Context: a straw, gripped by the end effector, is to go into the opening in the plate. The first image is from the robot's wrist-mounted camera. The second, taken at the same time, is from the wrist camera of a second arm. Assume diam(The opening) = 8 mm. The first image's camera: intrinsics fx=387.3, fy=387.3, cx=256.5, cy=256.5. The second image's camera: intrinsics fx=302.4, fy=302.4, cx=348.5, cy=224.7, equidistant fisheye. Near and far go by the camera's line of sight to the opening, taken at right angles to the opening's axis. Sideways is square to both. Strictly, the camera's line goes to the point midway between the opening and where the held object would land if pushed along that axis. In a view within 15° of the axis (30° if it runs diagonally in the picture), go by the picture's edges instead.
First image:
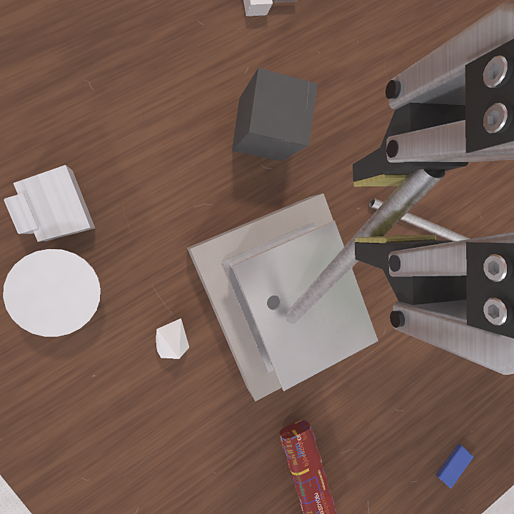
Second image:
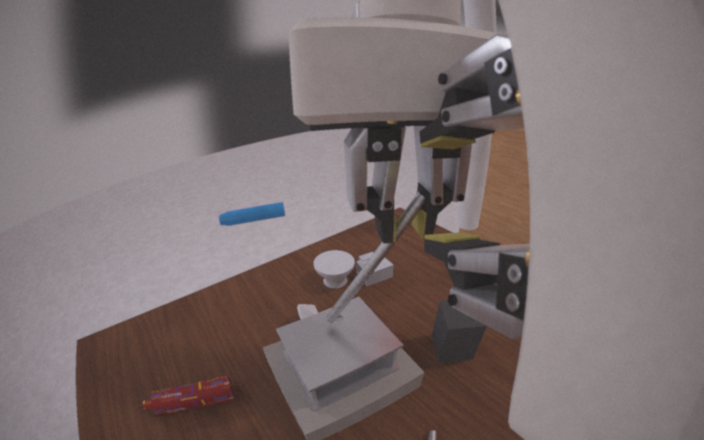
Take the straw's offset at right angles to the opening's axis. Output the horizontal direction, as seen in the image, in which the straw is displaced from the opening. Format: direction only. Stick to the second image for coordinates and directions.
left
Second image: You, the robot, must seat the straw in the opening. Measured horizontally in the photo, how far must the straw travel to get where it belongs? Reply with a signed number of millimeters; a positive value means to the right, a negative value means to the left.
+6.3 mm
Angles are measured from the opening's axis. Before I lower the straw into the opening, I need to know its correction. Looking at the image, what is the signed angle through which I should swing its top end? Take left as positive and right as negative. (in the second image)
31.9°
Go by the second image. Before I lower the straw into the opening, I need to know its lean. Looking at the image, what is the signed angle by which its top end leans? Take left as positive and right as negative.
-31.9°
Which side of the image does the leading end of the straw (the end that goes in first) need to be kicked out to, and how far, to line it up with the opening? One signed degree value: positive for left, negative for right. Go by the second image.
-31.9°
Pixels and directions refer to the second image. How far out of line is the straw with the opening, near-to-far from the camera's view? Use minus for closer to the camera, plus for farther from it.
-7.4 mm
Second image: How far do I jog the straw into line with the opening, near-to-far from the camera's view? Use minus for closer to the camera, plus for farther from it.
+7.4 mm
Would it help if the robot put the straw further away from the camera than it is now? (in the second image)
Yes
